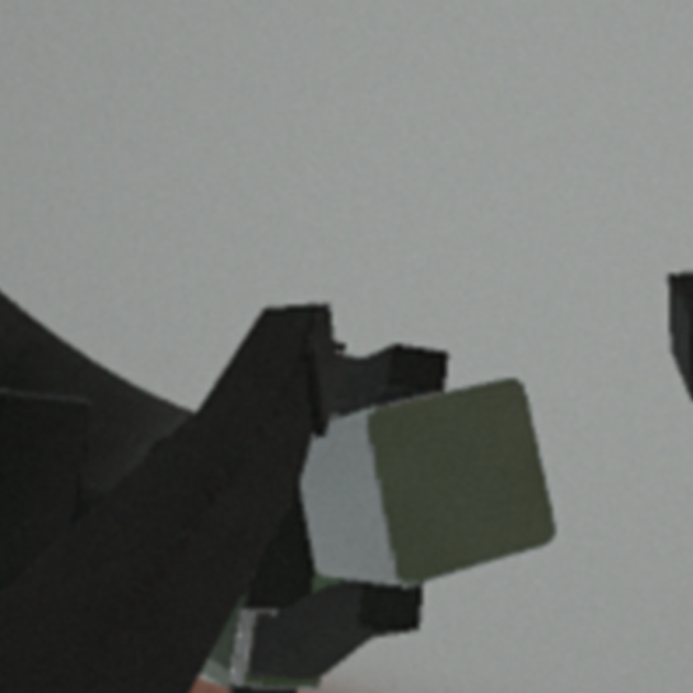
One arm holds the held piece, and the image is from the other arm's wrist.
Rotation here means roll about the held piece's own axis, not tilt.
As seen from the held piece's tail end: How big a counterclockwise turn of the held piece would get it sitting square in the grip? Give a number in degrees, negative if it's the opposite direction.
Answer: 19.6
